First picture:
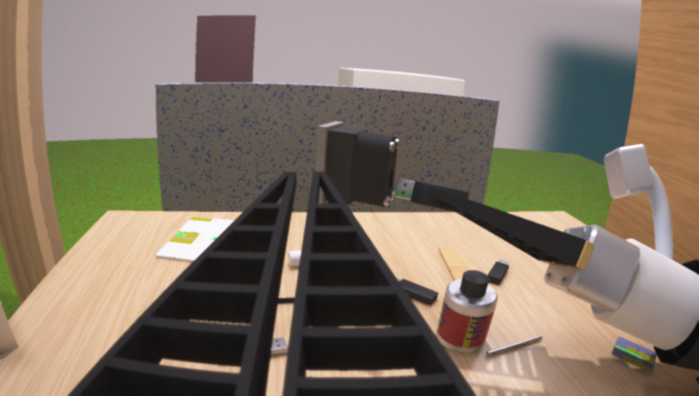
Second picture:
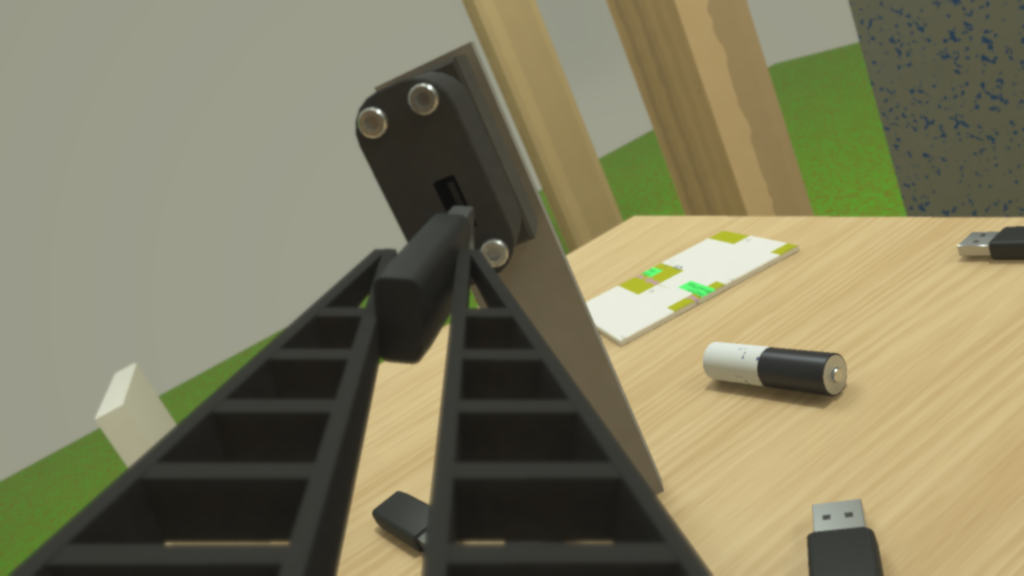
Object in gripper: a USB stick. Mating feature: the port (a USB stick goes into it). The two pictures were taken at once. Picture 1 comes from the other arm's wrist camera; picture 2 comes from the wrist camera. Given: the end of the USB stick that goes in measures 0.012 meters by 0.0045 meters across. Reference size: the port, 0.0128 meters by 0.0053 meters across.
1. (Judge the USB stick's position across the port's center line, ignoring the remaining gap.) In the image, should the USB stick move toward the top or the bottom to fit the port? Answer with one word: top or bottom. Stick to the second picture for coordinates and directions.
top

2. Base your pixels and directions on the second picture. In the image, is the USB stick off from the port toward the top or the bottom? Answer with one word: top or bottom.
bottom

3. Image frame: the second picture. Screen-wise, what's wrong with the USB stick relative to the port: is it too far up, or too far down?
It's too far down on the screen.

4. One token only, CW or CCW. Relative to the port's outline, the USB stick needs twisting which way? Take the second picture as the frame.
CCW

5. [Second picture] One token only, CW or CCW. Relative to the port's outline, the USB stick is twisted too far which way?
CW

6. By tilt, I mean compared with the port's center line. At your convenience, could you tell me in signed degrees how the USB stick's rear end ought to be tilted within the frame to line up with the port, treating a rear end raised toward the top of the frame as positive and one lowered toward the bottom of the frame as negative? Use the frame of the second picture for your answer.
+1.8°

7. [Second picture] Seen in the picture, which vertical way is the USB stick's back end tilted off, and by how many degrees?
Down, 1.8°

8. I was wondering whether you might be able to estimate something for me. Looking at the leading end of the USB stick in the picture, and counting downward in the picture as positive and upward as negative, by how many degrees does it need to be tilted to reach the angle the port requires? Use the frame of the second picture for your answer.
+1.8°

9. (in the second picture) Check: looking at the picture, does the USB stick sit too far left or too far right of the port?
Too far right

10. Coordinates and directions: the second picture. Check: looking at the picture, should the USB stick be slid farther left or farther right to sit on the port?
Farther left

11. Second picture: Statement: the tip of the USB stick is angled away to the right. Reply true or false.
true
